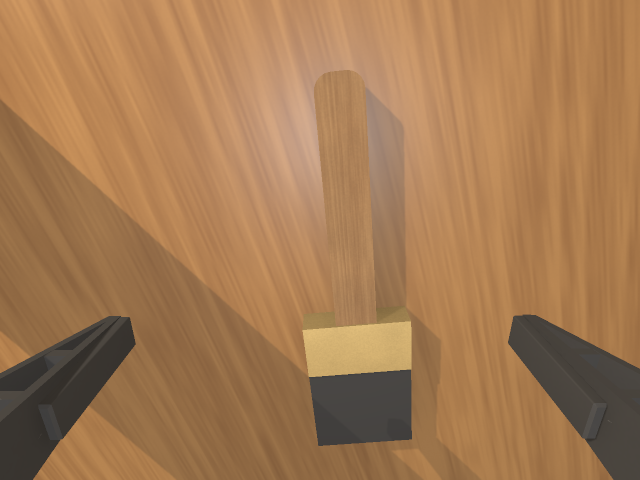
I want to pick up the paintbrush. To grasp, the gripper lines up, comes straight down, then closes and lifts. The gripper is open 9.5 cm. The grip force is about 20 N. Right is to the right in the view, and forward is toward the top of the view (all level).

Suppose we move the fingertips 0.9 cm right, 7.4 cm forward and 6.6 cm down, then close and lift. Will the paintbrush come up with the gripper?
No

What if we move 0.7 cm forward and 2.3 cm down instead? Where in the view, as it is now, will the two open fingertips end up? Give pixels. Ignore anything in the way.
(166, 268) and (477, 267)

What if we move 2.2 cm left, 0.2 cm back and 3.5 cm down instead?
(121, 274) and (395, 273)

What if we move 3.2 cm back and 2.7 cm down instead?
(187, 360) and (455, 359)

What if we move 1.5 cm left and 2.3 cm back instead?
(93, 400) and (439, 399)

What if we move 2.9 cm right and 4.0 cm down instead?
(269, 264) and (534, 263)

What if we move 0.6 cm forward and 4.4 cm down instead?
(190, 245) and (452, 244)

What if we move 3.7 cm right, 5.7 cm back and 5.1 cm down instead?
(297, 372) and (513, 371)
